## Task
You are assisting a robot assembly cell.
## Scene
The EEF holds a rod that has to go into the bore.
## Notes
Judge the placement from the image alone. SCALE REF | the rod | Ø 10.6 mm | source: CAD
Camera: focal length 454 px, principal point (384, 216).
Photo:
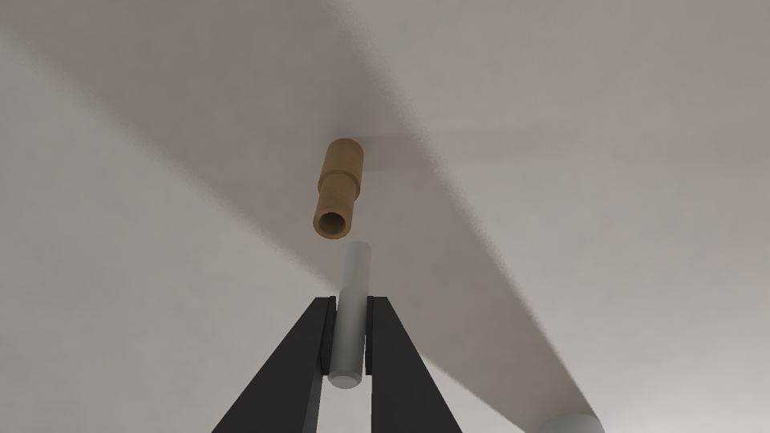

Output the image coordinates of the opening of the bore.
(332, 224)

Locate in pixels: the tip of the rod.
(359, 248)

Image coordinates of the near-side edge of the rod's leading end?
(360, 241)

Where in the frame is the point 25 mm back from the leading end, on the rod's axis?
(353, 298)

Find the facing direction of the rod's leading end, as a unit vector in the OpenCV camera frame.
[0.04, -0.67, 0.74]

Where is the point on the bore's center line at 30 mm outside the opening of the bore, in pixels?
(323, 271)

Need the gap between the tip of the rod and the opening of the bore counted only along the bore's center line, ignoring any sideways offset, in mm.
8.8

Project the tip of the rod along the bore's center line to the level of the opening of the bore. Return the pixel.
(360, 235)

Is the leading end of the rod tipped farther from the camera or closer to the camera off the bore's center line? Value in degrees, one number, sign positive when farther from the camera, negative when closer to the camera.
-9

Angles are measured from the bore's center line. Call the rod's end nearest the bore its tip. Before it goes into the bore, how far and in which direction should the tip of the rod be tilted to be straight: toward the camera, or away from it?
9° away from the camera

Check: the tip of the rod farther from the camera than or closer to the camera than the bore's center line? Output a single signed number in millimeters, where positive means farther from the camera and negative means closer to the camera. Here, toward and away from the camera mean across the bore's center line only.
3.6

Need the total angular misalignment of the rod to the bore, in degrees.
9
